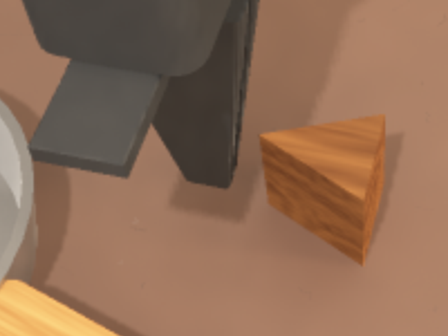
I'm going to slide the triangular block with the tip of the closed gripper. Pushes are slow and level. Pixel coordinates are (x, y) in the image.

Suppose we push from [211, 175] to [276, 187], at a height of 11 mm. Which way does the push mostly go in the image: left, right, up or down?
right

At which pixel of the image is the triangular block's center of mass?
[337, 184]

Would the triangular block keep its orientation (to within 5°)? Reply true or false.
true
